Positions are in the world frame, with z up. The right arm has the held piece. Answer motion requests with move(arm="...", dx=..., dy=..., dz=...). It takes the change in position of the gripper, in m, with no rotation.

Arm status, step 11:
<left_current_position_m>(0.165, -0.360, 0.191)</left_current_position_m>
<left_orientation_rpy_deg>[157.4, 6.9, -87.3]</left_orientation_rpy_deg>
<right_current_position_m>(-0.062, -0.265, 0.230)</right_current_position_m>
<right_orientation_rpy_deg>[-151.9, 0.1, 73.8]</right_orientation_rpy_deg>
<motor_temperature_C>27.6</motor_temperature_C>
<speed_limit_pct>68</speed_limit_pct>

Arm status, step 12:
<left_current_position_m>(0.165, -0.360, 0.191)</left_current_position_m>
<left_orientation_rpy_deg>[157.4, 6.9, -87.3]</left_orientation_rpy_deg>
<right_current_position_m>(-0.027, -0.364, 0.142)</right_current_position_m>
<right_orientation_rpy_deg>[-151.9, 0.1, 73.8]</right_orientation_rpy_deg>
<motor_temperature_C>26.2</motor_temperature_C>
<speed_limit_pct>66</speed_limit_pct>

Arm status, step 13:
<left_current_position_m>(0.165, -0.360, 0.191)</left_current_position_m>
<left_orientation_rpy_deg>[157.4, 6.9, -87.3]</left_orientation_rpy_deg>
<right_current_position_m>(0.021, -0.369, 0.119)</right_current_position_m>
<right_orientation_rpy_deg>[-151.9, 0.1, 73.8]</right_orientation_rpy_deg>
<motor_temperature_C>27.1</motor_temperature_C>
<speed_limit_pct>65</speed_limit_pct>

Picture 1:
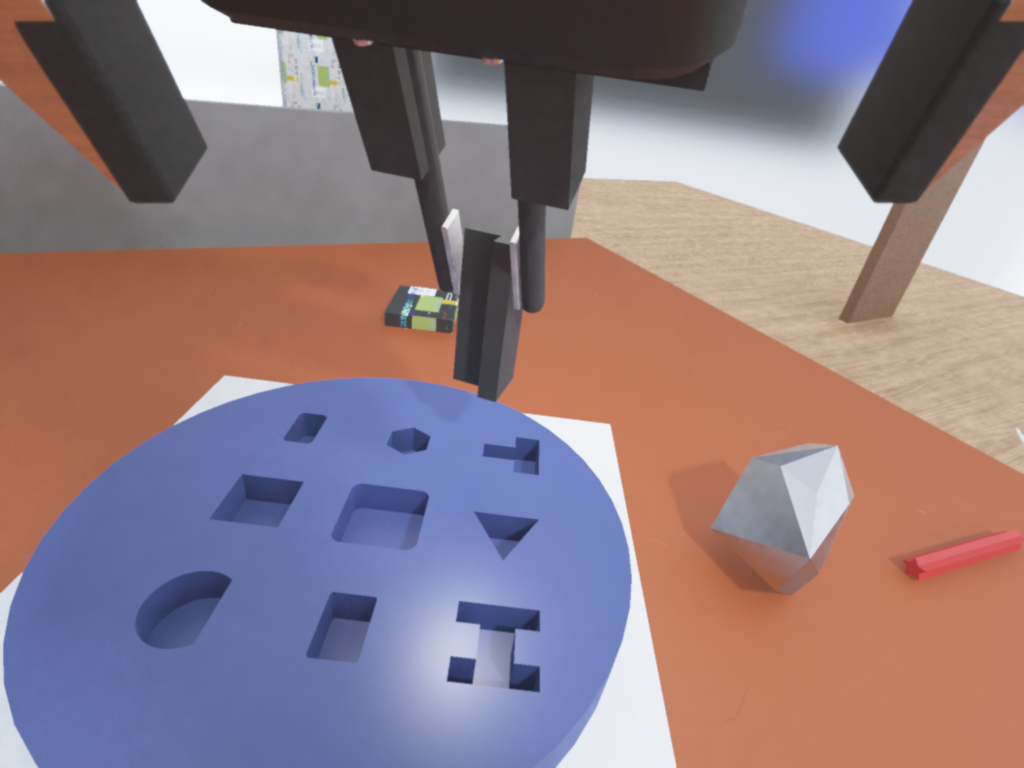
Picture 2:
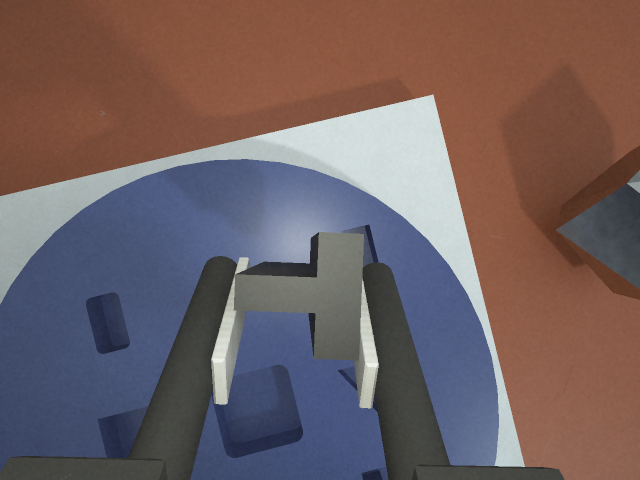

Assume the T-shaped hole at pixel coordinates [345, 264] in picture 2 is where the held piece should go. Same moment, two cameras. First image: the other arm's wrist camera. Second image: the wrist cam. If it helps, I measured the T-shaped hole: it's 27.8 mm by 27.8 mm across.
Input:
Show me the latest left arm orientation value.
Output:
[157.4, 6.9, -87.3]

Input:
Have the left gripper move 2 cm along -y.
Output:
move(arm="left", dx=0.000, dy=-0.020, dz=0.000)

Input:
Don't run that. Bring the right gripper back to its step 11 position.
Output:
move(arm="right", dx=-0.083, dy=0.104, dz=0.111)
